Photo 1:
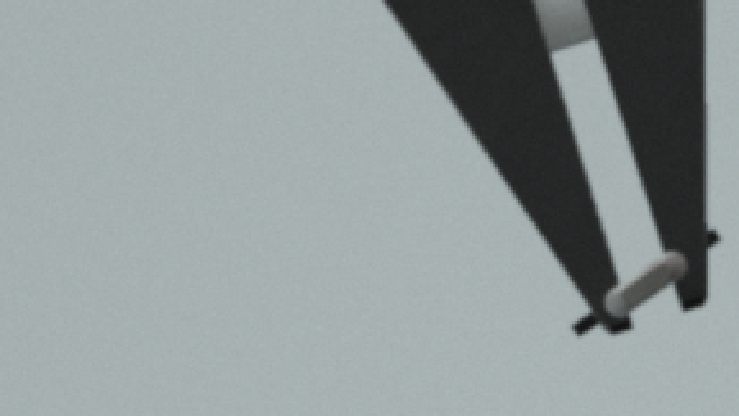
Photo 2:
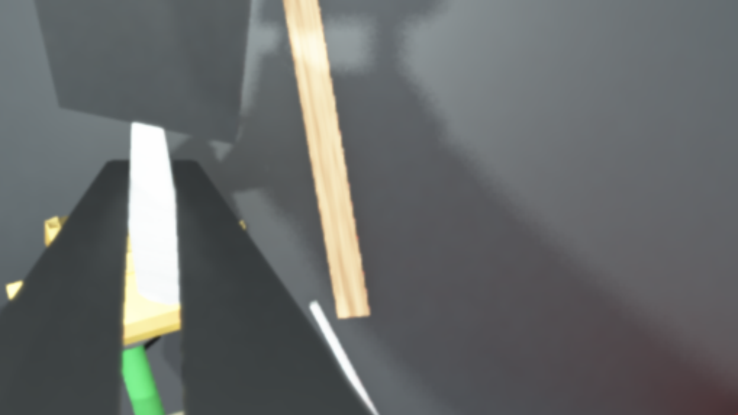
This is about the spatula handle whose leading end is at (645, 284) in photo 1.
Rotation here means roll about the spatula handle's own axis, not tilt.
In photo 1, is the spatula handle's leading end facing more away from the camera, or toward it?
Toward
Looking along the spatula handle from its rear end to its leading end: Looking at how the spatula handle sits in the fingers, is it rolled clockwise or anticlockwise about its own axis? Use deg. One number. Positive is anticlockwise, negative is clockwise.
-16
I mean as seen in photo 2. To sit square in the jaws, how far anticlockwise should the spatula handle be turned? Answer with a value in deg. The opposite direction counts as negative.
16
